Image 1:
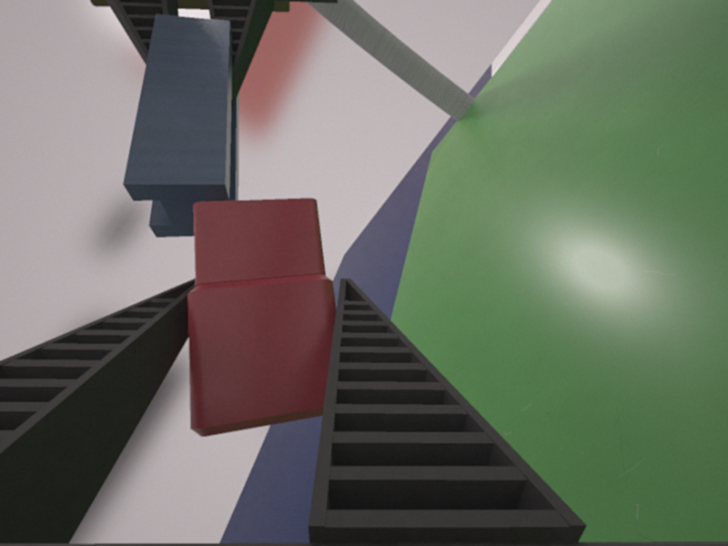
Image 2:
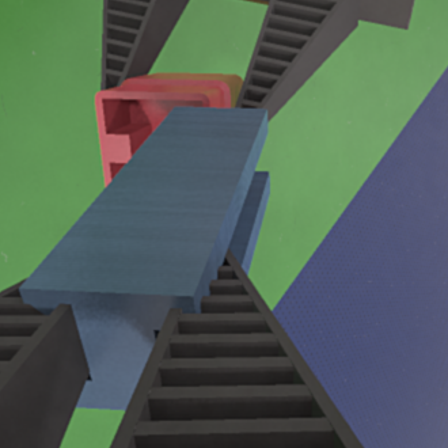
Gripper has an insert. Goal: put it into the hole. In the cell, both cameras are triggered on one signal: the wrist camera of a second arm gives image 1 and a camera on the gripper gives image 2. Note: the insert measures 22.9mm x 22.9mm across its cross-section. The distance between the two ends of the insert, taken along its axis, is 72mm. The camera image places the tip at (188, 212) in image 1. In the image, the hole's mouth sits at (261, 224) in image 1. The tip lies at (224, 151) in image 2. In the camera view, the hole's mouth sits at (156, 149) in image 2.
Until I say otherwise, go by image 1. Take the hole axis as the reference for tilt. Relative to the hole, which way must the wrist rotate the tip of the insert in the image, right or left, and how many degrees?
Right, 3 degrees
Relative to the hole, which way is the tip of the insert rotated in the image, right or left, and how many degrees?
Left, 3 degrees
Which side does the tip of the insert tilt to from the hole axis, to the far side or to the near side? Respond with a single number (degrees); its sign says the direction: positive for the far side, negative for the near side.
-11
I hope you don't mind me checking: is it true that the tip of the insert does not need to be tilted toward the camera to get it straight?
Yes
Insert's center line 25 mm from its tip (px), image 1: (193, 146)
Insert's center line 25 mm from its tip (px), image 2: (201, 197)
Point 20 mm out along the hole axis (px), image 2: (129, 167)
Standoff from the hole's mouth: 4.0 mm
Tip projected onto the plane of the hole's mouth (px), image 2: (227, 147)
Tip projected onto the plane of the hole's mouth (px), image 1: (188, 226)
